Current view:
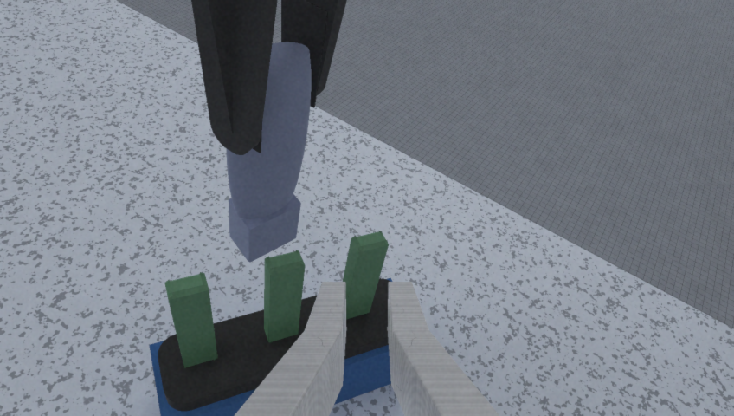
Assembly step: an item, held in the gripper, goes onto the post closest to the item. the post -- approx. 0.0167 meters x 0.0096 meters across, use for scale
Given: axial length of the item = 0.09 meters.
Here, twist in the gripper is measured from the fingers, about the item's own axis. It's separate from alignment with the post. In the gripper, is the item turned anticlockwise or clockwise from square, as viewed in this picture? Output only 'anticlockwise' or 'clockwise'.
clockwise

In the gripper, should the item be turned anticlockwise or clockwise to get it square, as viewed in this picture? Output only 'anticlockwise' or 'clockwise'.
anticlockwise

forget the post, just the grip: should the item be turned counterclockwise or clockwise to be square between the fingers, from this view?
counterclockwise

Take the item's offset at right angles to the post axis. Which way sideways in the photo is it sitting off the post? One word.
left

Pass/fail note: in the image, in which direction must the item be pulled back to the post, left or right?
Right

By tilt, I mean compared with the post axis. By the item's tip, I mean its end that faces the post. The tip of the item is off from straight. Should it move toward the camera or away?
toward

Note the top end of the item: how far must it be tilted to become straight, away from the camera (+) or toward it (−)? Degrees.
6°

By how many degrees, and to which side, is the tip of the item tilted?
2° to the left

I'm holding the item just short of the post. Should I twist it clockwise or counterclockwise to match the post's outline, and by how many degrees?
Clockwise, 16 degrees.

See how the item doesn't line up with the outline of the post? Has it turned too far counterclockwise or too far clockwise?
counterclockwise

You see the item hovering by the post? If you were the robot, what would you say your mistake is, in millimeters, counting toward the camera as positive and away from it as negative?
+5.3 mm
